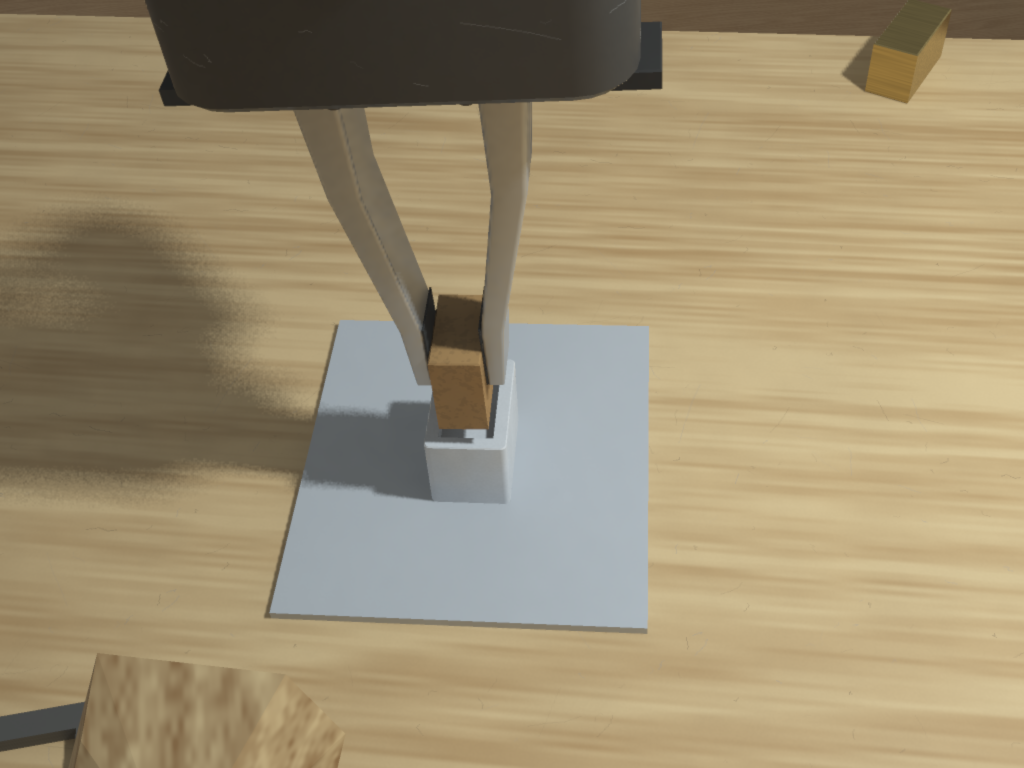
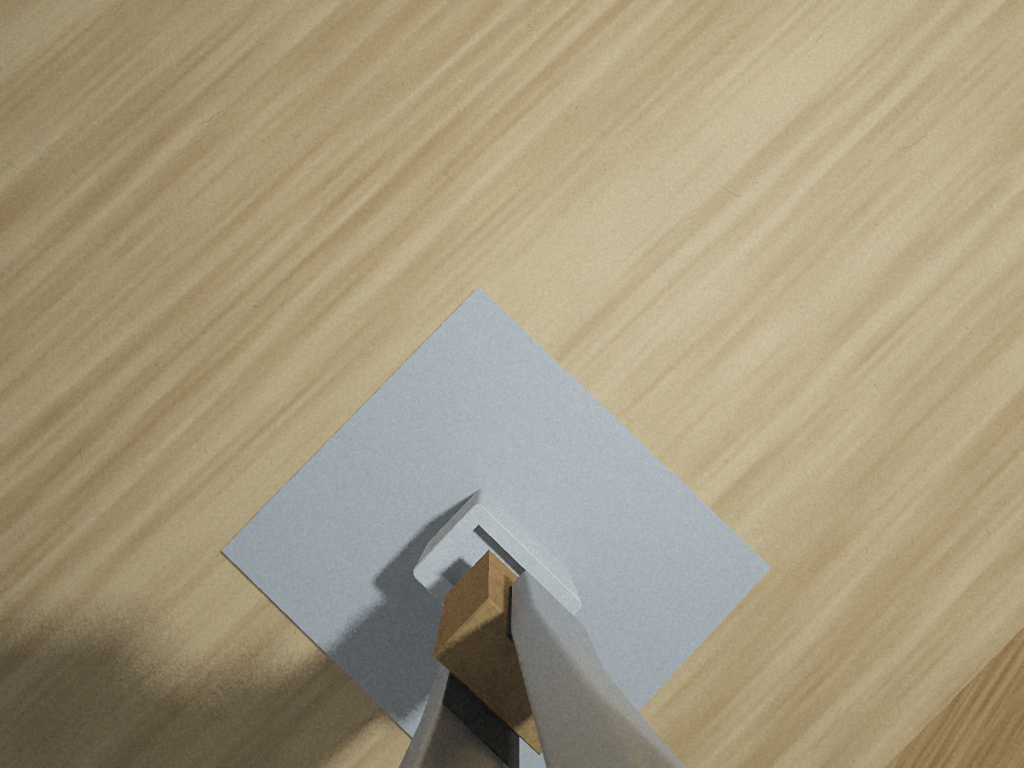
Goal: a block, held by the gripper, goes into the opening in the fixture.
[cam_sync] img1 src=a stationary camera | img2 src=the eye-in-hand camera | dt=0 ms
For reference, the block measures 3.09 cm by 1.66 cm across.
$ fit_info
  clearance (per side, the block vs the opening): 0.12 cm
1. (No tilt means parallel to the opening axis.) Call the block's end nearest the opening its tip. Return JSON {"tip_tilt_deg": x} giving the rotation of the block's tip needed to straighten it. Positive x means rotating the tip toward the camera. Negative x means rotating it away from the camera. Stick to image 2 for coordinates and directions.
{"tip_tilt_deg": -3}

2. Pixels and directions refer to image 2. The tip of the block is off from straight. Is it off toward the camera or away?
toward

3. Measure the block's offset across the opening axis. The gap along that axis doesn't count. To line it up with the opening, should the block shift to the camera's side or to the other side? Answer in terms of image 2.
the camera's side

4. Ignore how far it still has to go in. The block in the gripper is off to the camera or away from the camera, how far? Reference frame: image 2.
Away from the camera, 3 mm.

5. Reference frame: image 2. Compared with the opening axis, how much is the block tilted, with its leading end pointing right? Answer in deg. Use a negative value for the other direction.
-1

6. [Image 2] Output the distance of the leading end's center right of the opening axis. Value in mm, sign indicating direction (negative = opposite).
3

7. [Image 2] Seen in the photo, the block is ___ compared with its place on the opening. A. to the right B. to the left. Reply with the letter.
A
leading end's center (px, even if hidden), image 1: (468, 394)
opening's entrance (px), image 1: (470, 401)
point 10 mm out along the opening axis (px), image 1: (468, 382)
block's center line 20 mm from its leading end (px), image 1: (462, 355)
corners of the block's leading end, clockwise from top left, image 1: (450, 361), (494, 361), (487, 429), (440, 428)
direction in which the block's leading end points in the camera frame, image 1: [0.07, 0.64, 0.76]
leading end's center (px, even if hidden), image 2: (508, 610)
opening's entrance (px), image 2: (497, 589)
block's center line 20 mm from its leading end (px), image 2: (511, 646)
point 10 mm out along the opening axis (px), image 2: (496, 601)
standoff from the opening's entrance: 8 mm
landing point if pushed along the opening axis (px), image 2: (508, 599)
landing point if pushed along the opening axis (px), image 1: (469, 410)
